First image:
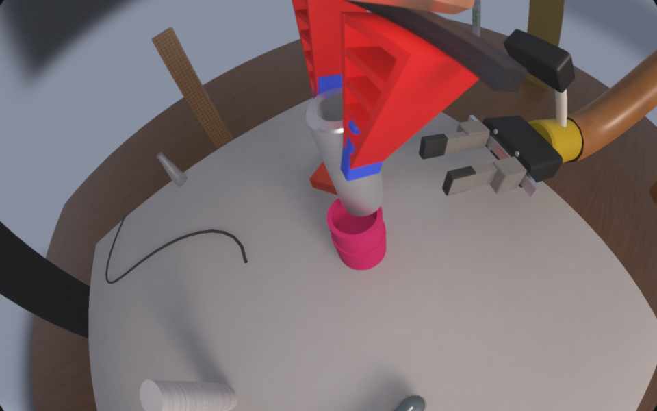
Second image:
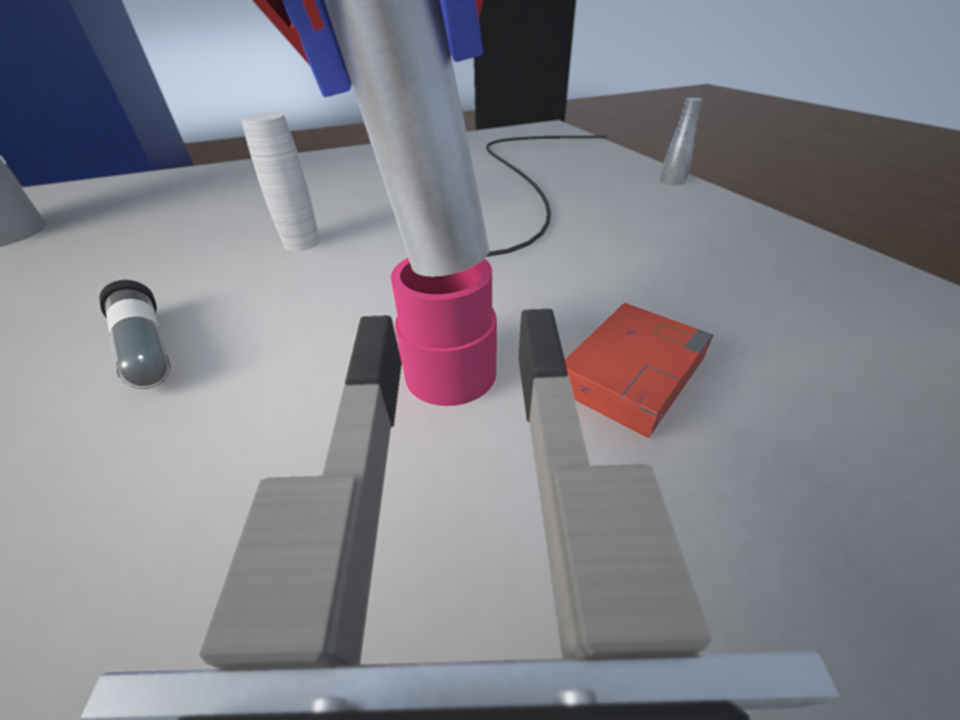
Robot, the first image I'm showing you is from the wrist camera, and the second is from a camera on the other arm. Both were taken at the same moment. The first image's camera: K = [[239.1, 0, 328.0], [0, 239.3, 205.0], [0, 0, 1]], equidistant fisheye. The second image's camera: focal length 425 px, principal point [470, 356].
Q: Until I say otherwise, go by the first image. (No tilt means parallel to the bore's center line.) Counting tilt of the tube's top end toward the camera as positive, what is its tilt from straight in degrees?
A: 10°
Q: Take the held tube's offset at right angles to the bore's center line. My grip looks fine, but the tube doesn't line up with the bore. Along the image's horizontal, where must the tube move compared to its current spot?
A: To the left of it.
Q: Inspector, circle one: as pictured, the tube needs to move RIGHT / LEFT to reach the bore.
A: Left
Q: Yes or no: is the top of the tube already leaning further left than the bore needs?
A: yes
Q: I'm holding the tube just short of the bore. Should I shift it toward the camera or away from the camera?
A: I should shift it toward the camera.
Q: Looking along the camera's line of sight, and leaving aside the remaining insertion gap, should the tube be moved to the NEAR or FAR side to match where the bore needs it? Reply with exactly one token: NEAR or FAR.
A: NEAR
